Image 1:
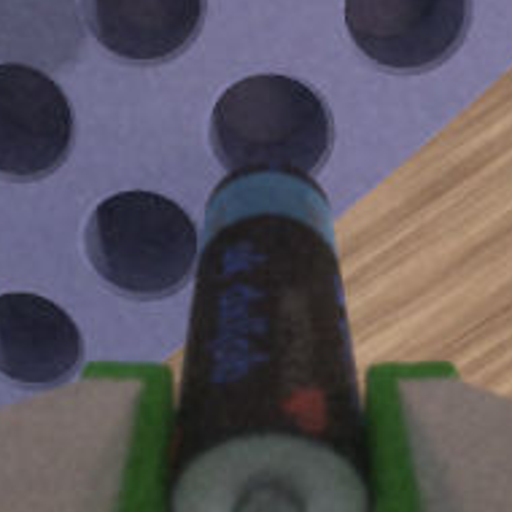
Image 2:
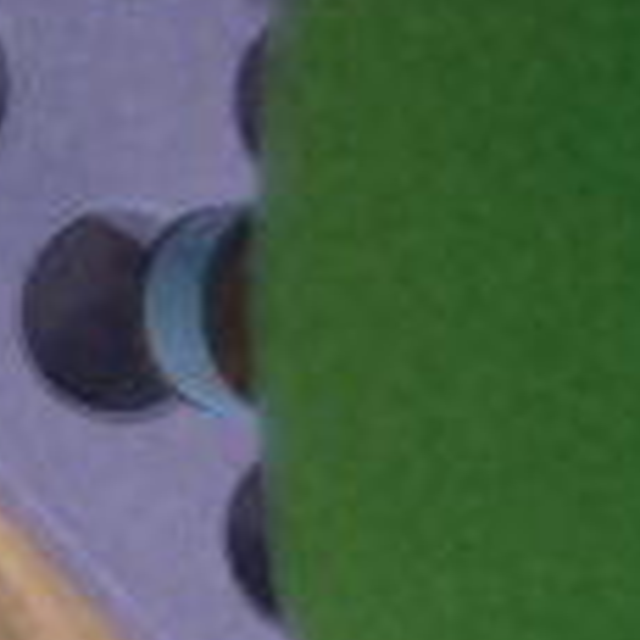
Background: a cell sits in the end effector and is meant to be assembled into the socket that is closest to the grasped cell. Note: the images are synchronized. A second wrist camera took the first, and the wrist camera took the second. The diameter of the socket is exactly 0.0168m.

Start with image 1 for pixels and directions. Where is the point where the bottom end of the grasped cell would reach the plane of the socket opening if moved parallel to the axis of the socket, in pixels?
(268, 139)
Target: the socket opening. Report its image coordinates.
(268, 133)
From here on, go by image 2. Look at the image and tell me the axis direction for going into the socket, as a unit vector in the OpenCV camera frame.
[-0.18, 0.02, 0.98]
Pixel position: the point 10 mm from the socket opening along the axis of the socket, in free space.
(162, 310)
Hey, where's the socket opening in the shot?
(124, 310)
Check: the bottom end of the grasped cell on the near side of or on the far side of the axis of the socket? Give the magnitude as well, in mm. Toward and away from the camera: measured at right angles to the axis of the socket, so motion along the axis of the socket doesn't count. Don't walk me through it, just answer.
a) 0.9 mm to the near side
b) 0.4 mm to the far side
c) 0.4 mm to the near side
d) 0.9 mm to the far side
a
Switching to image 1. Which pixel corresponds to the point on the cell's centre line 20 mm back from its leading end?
(268, 302)
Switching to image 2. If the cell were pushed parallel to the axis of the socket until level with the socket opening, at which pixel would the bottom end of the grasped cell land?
(113, 310)
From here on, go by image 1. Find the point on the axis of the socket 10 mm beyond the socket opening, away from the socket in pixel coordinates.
(268, 158)
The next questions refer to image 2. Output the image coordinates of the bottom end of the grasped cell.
(226, 309)
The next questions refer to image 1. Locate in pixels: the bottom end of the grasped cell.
(268, 218)
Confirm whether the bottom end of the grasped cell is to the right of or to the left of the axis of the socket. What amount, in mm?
0.0 mm
